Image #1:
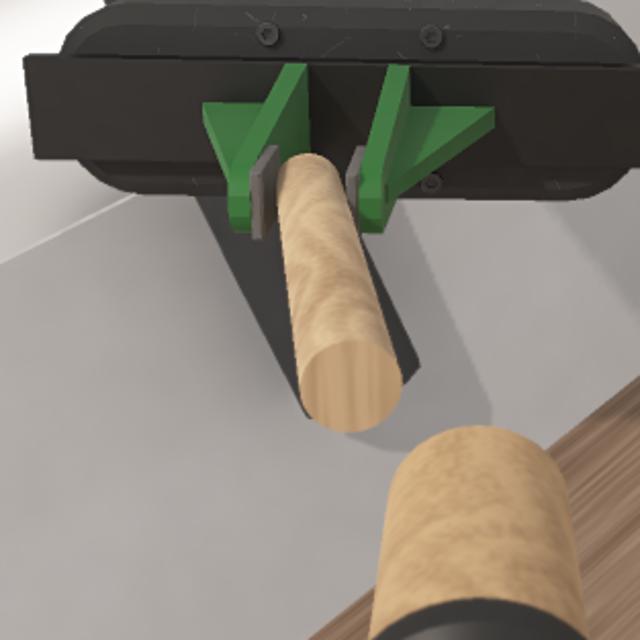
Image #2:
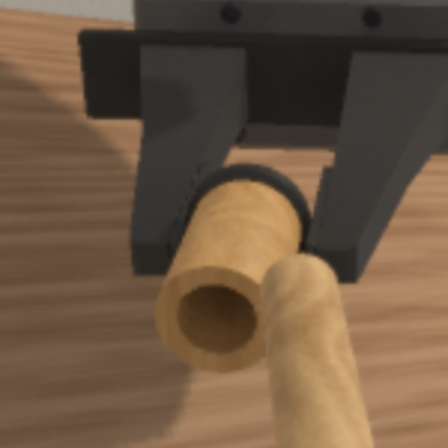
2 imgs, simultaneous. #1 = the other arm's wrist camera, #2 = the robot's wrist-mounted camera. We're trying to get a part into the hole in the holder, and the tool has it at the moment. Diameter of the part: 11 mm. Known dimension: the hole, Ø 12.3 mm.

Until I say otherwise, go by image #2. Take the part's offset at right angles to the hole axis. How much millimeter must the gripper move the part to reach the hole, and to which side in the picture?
10 mm to the left
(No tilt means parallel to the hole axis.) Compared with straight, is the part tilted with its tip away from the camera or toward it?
It's tilted with its tip away from the camera.
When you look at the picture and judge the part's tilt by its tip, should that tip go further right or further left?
The tip should go further right.
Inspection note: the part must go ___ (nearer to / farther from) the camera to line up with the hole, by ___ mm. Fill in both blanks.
Farther from, 14 mm
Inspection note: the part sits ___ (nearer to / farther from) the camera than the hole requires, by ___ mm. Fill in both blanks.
Nearer to, 14 mm
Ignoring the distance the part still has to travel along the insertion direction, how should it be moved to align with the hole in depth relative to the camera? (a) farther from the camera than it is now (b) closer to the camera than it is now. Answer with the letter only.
a
